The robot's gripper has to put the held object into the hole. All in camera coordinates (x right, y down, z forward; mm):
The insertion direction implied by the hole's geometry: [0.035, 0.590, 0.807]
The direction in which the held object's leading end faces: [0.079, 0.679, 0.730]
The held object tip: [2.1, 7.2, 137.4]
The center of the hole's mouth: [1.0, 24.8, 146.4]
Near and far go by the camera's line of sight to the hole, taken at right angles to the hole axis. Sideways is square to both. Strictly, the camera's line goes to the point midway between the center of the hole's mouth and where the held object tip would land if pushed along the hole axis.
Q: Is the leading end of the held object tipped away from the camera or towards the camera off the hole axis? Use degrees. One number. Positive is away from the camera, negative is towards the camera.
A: -7
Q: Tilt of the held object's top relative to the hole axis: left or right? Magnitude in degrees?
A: 2° left
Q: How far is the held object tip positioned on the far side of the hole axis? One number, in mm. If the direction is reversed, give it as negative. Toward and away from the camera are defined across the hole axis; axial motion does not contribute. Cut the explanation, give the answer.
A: 8.8
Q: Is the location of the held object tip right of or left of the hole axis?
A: Right
